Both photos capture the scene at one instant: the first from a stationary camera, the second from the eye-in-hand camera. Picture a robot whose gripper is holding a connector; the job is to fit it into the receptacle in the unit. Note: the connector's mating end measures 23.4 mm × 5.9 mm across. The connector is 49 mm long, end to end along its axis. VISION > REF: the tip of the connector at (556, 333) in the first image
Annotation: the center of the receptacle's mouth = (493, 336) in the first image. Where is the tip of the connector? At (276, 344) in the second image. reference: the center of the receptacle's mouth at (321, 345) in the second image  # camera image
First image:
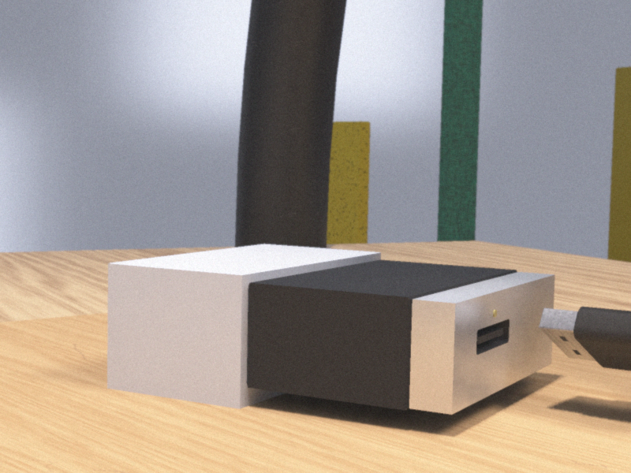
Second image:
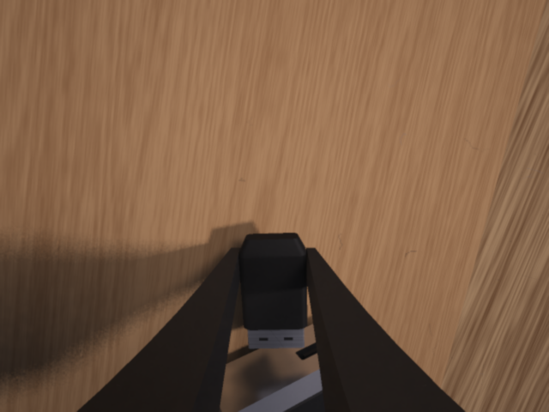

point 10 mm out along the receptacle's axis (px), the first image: (530, 340)
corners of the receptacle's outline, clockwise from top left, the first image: (476, 330), (509, 318), (508, 342), (476, 355)
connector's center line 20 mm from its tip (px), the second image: (274, 302)
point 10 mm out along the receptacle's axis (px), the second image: (318, 326)
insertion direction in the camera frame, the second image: [0.14, 0.94, 0.31]
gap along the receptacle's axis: 10 mm
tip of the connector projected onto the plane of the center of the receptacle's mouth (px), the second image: (279, 363)
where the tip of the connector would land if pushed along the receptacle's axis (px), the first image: (519, 329)

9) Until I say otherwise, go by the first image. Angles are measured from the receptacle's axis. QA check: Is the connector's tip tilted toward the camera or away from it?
The tip is tilted 7° away from the camera.

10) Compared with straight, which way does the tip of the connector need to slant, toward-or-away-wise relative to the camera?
Toward the camera

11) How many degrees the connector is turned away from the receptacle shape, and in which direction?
28° clockwise

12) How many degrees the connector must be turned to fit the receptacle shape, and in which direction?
28° counterclockwise

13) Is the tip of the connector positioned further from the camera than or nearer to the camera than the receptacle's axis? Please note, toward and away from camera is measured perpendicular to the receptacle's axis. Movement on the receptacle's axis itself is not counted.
further

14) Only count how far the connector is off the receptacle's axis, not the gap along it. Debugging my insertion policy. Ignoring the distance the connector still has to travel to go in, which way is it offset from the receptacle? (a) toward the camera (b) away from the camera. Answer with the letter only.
b

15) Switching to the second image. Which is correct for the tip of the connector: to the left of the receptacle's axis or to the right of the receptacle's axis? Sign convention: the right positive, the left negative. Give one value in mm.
-19

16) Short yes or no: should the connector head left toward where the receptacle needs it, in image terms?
No
